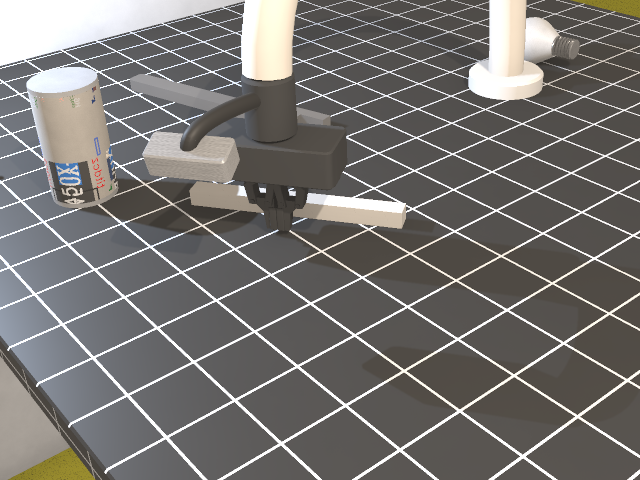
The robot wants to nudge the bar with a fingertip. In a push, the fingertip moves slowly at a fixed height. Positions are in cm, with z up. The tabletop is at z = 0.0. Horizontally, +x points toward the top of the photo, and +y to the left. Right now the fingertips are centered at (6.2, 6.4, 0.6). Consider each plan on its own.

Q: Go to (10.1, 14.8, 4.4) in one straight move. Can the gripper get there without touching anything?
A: Yes.

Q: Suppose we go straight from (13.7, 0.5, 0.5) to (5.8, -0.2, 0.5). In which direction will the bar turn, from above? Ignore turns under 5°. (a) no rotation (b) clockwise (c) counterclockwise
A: b

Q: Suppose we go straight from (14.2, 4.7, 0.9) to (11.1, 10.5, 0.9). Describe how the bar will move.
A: It slides, and turns counterclockwise by about 10° (seen from above).
